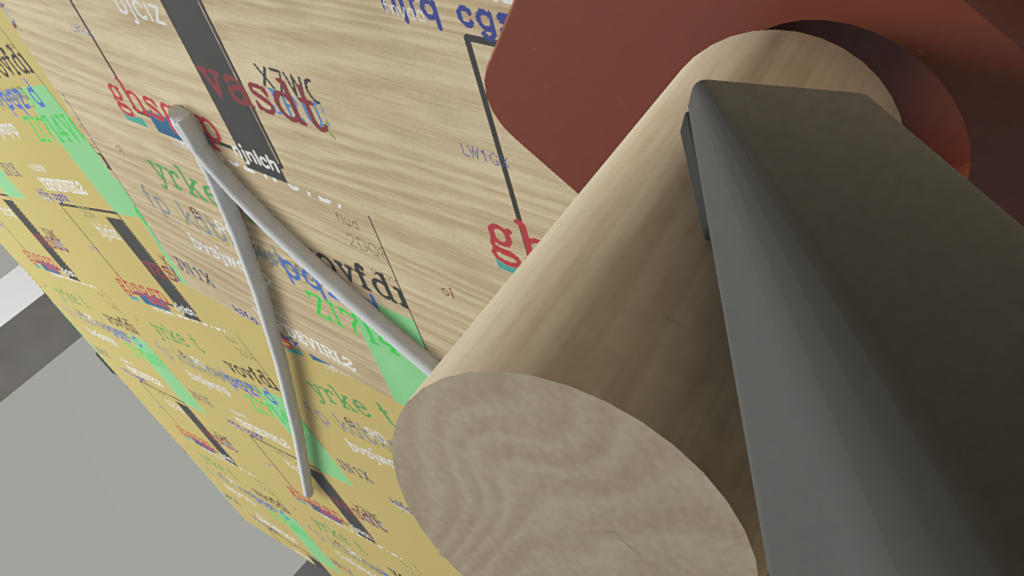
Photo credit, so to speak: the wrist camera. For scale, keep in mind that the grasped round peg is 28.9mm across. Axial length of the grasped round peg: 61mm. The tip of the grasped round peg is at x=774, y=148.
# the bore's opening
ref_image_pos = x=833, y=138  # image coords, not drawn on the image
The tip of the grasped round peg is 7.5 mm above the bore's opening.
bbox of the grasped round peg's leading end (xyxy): [659, 30, 904, 251]
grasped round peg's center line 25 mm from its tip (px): x=711, y=261
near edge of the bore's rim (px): x=908, y=51
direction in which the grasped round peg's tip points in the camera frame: [0.45, -0.56, 0.70]
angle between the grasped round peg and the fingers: 26.2°
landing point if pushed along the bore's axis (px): x=804, y=112
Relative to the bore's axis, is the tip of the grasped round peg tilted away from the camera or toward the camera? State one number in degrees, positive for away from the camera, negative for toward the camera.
+16.1
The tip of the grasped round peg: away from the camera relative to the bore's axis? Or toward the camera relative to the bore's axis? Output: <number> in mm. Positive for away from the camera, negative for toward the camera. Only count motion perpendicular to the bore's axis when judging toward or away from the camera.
-0.5
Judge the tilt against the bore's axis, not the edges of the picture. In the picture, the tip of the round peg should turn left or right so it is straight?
right
